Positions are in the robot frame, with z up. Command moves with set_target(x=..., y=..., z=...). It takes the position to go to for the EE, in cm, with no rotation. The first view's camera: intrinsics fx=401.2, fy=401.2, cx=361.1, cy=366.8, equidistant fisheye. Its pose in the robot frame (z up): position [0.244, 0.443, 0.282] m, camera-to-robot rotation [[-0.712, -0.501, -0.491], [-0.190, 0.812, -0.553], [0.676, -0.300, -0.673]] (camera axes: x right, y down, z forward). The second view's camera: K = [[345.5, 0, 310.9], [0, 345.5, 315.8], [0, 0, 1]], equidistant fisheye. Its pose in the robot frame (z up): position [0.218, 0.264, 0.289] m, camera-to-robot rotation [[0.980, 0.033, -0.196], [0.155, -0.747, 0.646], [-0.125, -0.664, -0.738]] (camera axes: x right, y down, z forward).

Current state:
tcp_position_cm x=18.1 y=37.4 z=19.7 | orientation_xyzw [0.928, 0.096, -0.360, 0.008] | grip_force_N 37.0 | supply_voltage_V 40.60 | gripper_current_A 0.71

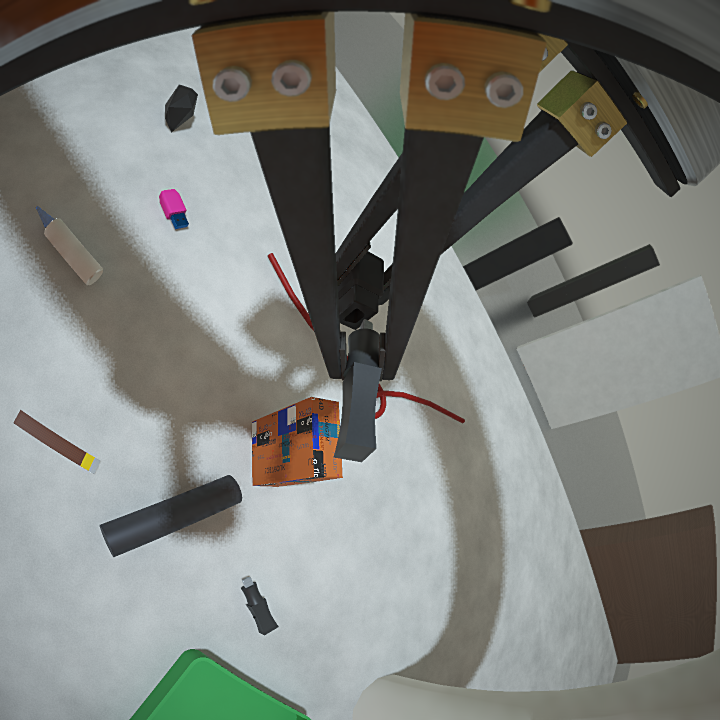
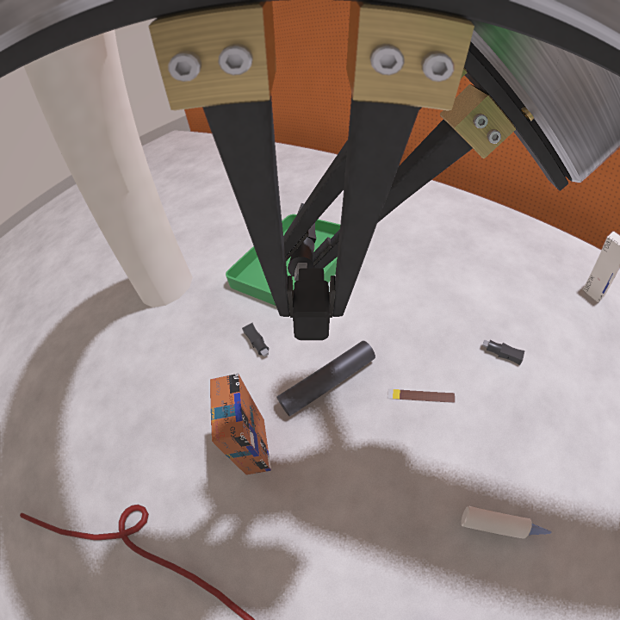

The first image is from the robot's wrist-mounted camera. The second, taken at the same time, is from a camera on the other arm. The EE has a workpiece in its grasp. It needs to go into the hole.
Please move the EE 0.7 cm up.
set_target(x=18.1, y=37.4, z=20.4)
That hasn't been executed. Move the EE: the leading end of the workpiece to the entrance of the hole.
set_target(x=18.6, y=37.3, z=19.7)
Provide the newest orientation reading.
[0.928, 0.096, -0.360, 0.008]
